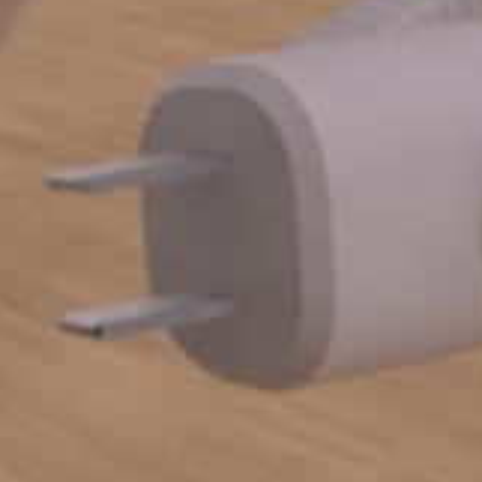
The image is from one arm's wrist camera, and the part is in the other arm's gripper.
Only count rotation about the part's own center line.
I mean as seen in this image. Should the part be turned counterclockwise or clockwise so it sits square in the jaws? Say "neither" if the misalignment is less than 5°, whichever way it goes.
Clockwise
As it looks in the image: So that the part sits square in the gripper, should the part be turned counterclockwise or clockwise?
Clockwise
